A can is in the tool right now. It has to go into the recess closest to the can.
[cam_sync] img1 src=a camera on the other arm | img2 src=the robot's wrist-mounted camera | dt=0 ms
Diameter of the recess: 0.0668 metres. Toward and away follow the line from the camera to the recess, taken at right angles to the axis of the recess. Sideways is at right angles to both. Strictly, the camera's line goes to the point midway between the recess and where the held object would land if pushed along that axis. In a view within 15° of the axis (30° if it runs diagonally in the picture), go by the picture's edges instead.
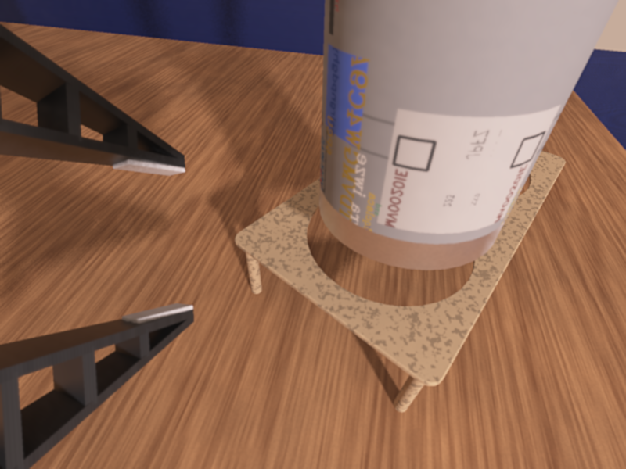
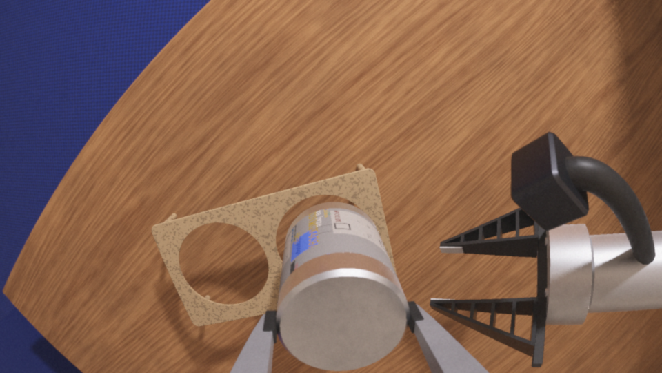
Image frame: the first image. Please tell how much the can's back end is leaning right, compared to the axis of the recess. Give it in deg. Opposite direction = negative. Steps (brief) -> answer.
Leading end at [403, 211]
50 mm back along its center line: [442, 51]
If it were straight, that would be at [451, 55]
The difference has a component of 9.5 px left
At about 4.24 px/mm, that's 9.5 / 4.24 = 2.2 mm
Its back end leans asin(2.2 / 50) = 3° that way, so its leading end points right
=> -3

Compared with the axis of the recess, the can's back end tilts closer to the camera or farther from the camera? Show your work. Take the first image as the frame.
If it were straight, the can would be seen about 52° from end-on
It's seen about 54° from end-on
Its back end leans 54 - 52 = 2° farther from the camera, so its leading end points closer to the camera
=> Farther

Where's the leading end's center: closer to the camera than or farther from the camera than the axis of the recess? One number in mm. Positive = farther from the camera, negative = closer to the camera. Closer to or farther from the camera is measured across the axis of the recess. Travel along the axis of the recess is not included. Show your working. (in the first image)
The first image: leading end at [403, 211], recess at [388, 235]
The second image: leading end at [332, 244], recess at [324, 241]
Let g be the gap along the axis, d the offset away from the first image's camera, and s the offset to the right in the first image
s ≈ 2.7 mm
In the first image it looks 9.6 mm out along the axis: 0.73 g + 0.68 d - 0.01 s = 9.6
In the second image it looks 4.5 mm across the axis (right is positive): -0.89 d - 0.45 s = 4.5
Solving: g = 19.2 mm, d = -6.4 mm
=> -6.4

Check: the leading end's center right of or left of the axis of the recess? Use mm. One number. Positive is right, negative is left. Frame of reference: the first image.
+2.7
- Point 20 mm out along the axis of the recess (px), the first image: [399, 197]
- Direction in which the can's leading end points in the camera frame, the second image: [-0.06, -0.31, 0.95]
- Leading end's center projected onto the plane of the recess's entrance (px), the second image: [330, 233]
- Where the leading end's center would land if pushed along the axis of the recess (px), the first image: [392, 248]
